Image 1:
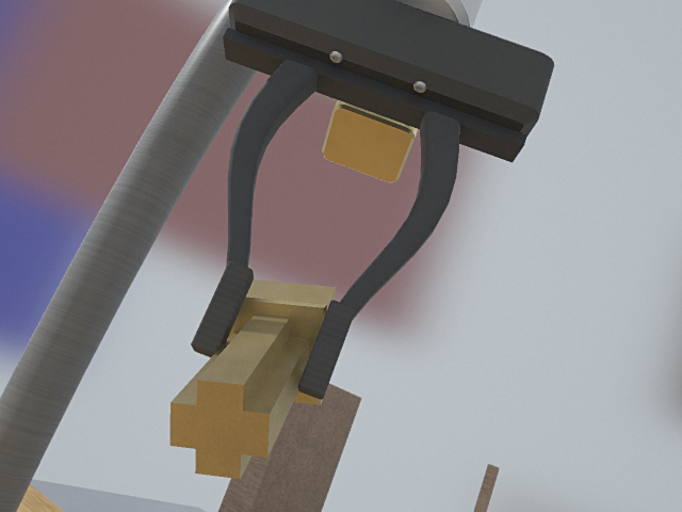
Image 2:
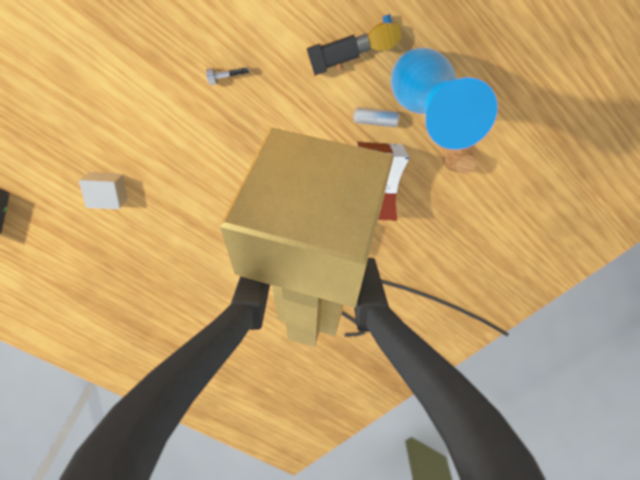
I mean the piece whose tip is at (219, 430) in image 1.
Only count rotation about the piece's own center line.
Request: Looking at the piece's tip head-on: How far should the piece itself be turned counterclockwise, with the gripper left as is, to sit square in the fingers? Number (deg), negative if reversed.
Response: -16

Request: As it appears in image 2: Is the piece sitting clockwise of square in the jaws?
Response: yes
